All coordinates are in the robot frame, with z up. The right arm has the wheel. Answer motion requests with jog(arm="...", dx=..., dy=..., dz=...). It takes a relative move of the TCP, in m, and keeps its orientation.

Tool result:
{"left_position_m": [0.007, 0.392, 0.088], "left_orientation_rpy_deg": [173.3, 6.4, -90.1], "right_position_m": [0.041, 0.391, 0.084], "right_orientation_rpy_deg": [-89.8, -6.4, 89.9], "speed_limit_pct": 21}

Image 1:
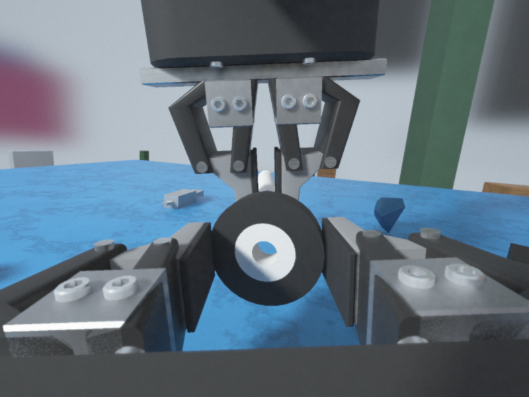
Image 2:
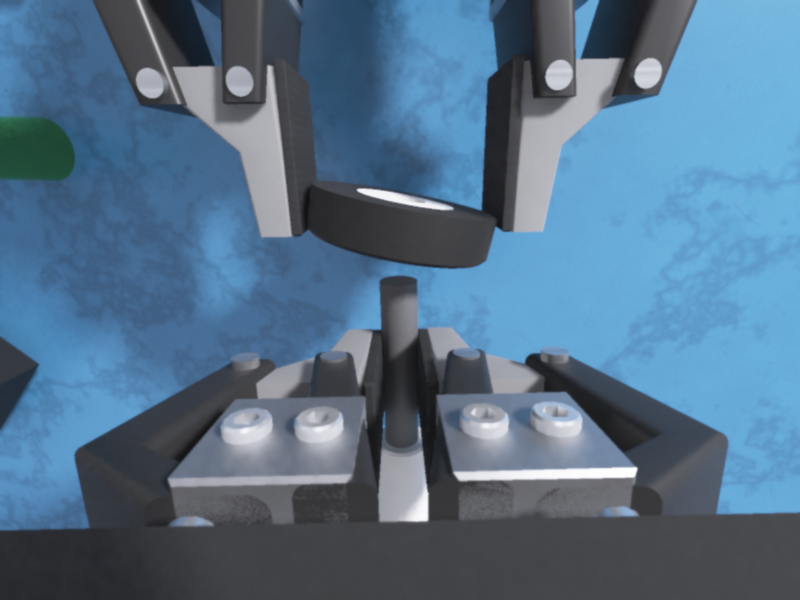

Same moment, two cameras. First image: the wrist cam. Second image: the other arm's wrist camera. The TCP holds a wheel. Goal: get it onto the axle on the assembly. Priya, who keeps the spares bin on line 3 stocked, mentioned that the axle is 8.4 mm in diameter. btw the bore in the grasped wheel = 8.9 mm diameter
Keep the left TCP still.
jog(arm="left", dx=0.000, dy=0.000, dz=0.000)
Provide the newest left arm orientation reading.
[173.3, 6.4, -90.1]
